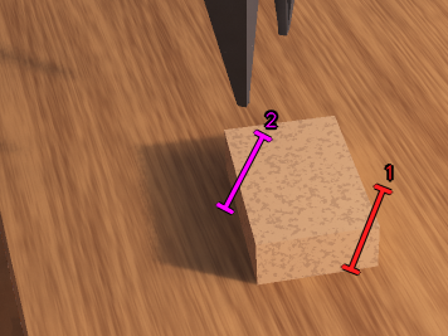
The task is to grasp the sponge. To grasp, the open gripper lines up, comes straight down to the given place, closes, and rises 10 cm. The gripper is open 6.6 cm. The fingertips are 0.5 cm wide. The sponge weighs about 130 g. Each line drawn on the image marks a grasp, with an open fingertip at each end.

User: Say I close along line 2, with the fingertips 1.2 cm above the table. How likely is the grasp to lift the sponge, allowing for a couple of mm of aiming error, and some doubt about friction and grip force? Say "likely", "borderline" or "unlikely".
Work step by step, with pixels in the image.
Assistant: Open fingertips: (225, 208) and (262, 135)
Way in: clear.
The fingers overlap it by 1.5 cm from their tips.
They meet a corner or a slope.
That's too steep for friction to hold.
Answer: unlikely
